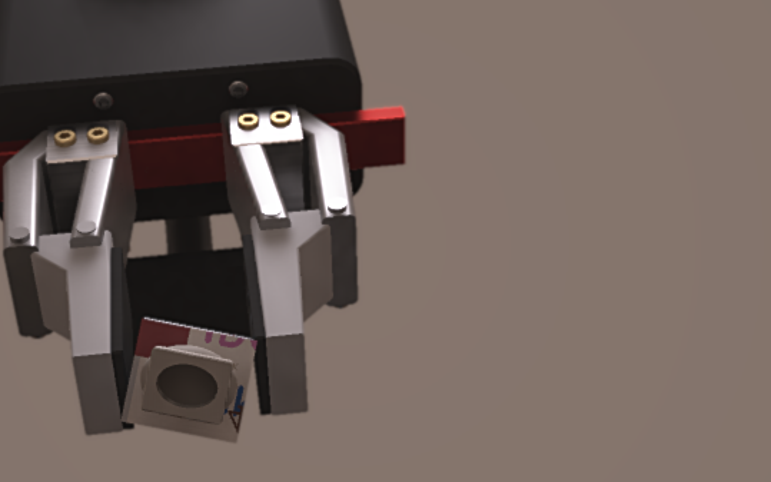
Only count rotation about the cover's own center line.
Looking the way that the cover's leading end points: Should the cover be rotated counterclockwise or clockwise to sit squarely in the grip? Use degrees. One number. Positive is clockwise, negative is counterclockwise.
+17.0
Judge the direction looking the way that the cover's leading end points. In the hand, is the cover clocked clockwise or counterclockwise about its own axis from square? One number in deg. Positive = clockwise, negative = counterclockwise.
-17.0
